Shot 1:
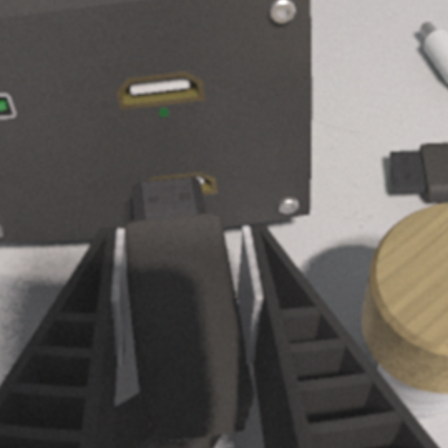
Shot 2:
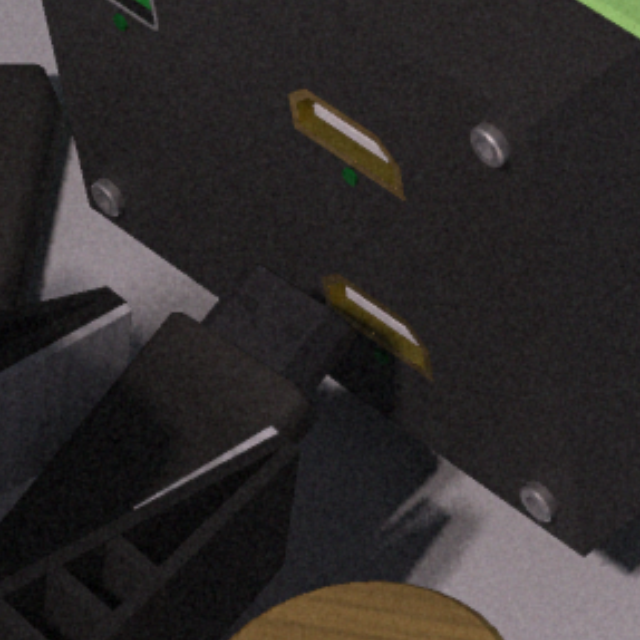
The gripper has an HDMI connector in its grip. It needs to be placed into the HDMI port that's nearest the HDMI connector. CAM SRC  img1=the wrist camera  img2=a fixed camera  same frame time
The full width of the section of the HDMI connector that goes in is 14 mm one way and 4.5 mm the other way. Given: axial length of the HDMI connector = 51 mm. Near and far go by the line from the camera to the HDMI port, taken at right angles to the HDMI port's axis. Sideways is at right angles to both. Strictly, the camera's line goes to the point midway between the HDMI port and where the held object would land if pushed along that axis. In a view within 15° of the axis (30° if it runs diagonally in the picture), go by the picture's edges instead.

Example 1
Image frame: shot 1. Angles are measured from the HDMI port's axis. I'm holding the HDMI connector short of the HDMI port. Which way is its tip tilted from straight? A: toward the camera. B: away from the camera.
A
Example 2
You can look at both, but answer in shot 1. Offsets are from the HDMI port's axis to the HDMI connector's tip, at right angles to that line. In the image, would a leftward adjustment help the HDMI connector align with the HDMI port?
No
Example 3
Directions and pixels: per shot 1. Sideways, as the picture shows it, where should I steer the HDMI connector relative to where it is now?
Further right
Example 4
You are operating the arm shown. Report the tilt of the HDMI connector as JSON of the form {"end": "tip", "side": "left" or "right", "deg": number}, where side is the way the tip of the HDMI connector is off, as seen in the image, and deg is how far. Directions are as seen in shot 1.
{"end": "tip", "side": "left", "deg": 6.1}
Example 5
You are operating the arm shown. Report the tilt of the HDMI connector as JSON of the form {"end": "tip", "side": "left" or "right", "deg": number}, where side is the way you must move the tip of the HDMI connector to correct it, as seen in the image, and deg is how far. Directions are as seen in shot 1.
{"end": "tip", "side": "right", "deg": 6.1}
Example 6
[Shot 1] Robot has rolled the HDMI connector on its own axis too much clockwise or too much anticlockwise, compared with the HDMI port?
clockwise
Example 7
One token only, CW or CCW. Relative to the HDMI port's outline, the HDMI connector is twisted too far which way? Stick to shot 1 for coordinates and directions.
CW
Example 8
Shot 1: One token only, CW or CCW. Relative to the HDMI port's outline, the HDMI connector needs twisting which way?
CCW
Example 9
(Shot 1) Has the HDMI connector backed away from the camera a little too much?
No
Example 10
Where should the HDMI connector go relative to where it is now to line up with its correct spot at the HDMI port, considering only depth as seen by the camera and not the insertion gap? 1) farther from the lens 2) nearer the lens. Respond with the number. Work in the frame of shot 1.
1
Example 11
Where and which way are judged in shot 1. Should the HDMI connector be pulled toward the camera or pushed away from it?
pushed
